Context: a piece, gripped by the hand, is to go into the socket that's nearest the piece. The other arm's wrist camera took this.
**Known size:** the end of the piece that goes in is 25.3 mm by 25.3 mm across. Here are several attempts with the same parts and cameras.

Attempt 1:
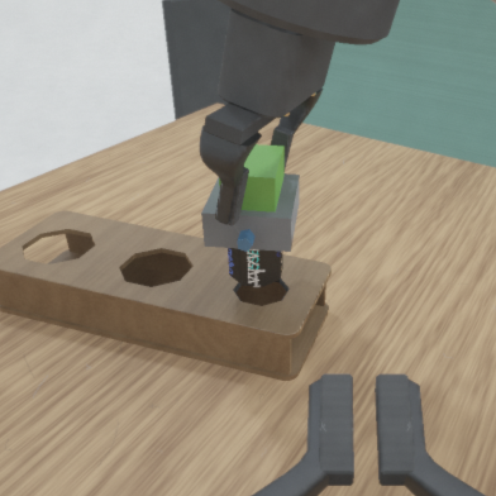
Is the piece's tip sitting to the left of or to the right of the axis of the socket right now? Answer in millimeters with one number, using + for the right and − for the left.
-2.1
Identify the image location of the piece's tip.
(256, 272)
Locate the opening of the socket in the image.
(261, 289)
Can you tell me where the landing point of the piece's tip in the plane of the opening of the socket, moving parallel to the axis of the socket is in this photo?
(257, 292)

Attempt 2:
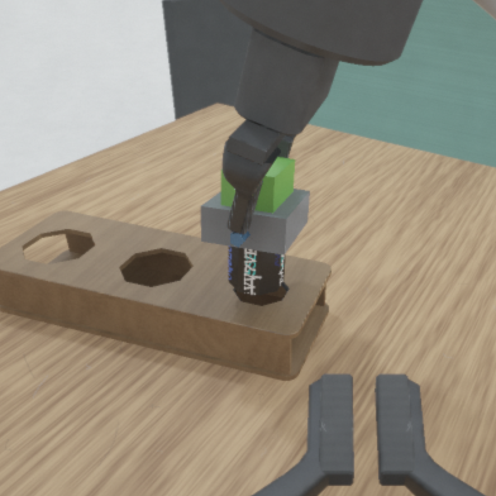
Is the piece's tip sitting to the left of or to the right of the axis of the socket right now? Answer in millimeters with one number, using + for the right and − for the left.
-2.4
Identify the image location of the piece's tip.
(256, 283)
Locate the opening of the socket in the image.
(261, 289)
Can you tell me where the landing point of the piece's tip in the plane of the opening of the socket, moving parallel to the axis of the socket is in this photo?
(256, 299)

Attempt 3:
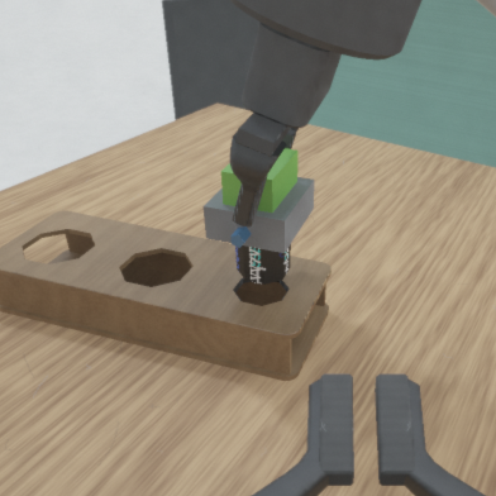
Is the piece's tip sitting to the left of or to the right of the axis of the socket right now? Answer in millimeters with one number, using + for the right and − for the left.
1.5
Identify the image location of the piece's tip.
(263, 270)
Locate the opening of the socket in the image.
(261, 289)
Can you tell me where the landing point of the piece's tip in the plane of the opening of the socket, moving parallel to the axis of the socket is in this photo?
(264, 285)

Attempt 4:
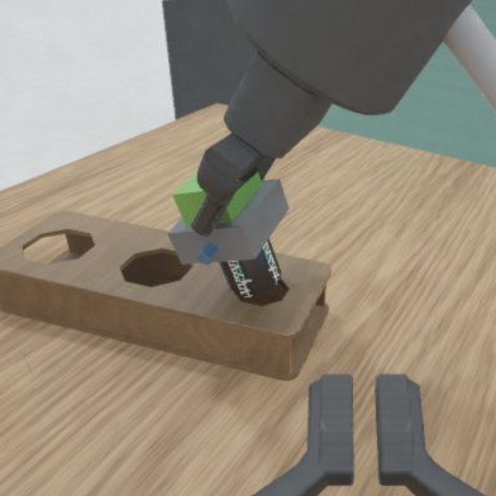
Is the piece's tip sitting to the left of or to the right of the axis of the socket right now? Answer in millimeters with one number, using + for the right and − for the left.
-2.4
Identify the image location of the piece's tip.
(256, 282)
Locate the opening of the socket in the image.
(261, 289)
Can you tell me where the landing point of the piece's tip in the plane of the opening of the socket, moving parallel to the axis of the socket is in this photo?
(256, 294)
